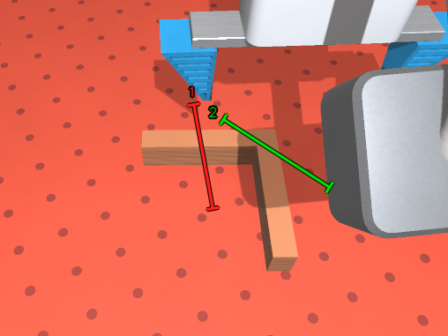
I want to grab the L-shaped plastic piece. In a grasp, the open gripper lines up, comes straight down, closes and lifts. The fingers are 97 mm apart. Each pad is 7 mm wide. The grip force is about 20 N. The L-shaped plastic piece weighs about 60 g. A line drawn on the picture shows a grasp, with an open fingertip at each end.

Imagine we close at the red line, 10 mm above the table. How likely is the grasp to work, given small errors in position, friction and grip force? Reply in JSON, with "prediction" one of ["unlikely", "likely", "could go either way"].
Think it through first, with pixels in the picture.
Open fingertips: (193, 104) and (212, 208)
Way in: clear.
The fingers overlap it by 14 mm from their tips.
Width at the pads: 15 mm
Once gripped, the pads press on it head-on.
Weight: about 60 g
Center of mass: (236, 173), 34 mm horizontally from the middle of where it's gripped
The pads can hold that.
Answer: {"prediction": "likely"}
